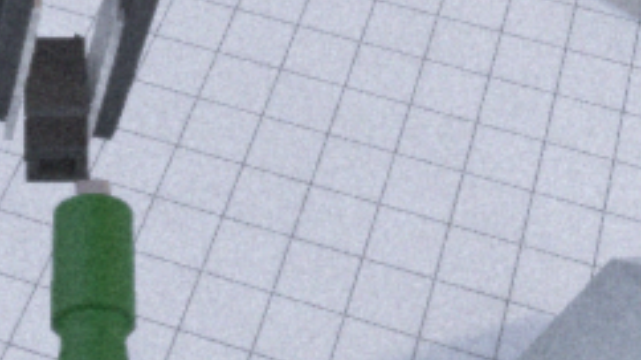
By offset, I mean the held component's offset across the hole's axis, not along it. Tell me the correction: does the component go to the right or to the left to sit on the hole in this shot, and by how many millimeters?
To the left, 5 millimeters
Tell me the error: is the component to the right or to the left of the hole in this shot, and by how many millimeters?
To the right, 5 millimeters
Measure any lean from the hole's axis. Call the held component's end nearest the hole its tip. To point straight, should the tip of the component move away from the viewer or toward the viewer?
toward
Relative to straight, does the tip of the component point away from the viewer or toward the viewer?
away
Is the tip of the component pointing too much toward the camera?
No
